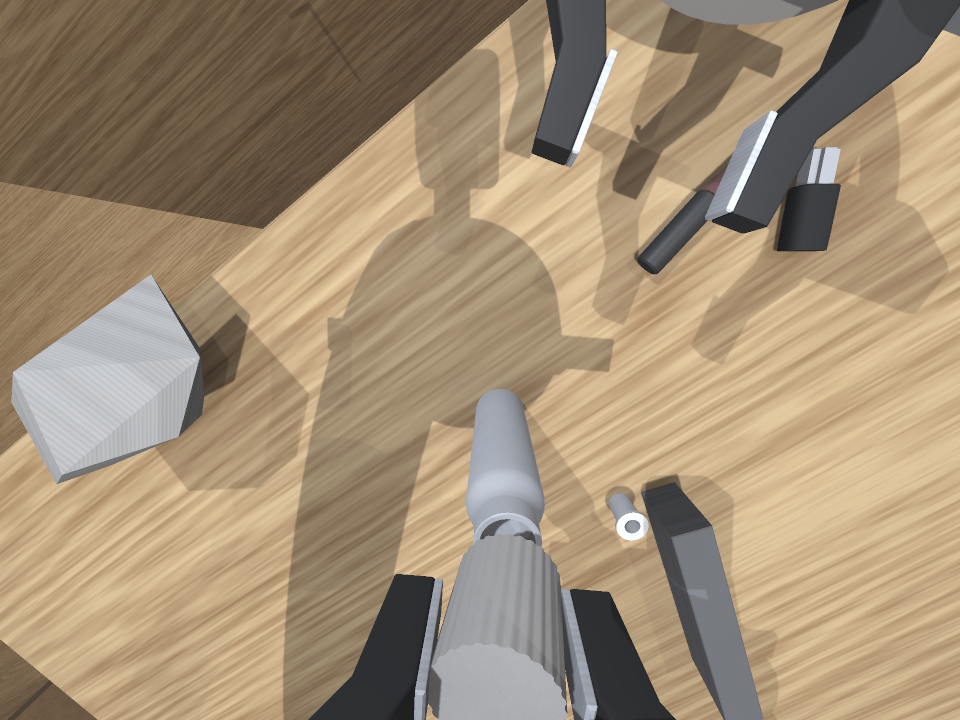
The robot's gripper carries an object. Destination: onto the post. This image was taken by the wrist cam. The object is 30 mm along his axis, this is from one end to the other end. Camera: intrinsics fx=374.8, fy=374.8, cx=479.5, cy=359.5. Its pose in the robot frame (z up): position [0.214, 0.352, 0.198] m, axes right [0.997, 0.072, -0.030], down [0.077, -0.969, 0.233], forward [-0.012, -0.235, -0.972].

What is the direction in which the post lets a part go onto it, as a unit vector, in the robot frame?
[0.00, 0.00, -1.00]

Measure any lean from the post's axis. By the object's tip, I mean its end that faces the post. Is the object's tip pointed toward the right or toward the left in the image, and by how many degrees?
Toward the right, 7.8°

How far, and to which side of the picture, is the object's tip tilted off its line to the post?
7.8° to the right

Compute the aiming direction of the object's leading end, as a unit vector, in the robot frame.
[0.14, -0.01, -0.99]

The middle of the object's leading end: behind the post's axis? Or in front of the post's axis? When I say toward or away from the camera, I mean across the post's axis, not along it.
behind

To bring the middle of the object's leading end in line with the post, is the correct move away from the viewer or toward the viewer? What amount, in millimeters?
toward, 1.5 mm

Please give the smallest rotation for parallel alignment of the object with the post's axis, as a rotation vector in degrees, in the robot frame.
[0, 8, 0]

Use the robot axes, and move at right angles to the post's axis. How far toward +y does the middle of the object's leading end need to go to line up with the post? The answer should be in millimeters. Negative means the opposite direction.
1.5

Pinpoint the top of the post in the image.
[507, 543]

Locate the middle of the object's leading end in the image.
[508, 578]

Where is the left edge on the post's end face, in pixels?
[474, 544]

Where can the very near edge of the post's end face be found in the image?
[505, 514]

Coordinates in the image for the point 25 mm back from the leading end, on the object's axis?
[497, 675]

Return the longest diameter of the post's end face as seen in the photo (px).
66 px

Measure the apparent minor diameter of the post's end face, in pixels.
56 px

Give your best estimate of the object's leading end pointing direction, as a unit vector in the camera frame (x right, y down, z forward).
[0.17, -0.21, 0.96]

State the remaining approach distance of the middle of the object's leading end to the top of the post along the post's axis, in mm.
11.0 mm

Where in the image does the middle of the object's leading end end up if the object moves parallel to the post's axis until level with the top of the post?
[507, 548]

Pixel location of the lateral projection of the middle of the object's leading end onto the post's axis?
[509, 573]
